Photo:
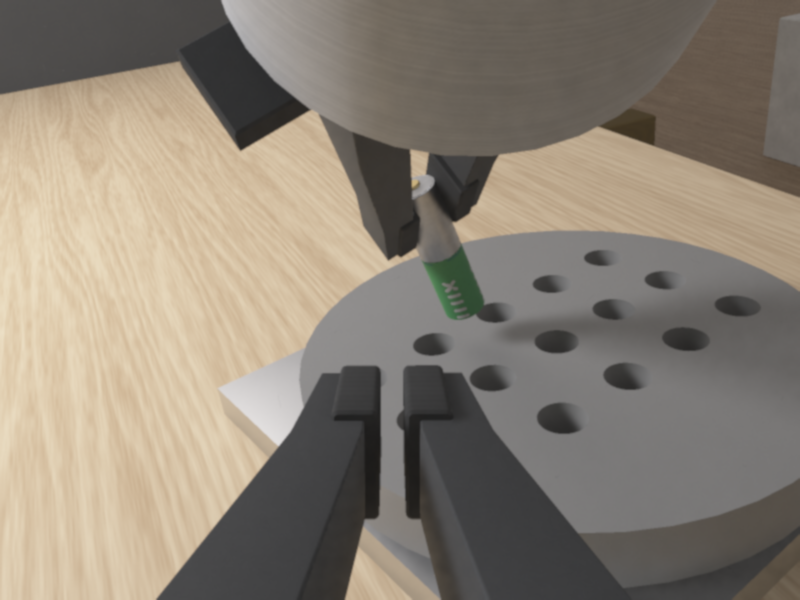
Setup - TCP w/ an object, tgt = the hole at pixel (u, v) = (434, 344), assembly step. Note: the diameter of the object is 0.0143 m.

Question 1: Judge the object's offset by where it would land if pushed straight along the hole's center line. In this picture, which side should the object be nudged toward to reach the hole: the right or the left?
It should be nudged toward the left.
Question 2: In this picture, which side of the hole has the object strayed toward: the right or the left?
It has strayed toward the right.
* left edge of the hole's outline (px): (412, 345)
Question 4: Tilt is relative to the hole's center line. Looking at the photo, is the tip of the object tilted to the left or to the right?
To the right.
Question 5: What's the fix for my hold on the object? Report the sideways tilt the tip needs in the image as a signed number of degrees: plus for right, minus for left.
-15.5°
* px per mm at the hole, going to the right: 2.8
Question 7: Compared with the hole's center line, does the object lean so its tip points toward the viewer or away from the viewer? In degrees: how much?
away, 7.5°
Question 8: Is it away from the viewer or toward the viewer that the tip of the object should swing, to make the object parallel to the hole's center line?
toward
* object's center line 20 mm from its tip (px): (445, 262)
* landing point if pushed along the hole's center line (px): (467, 339)
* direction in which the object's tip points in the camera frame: [0.37, 0.75, 0.55]
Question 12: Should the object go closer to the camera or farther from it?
Closer
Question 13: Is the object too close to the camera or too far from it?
Too far
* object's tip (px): (465, 306)
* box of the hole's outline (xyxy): [412, 332, 455, 355]
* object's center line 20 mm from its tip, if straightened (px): (461, 254)
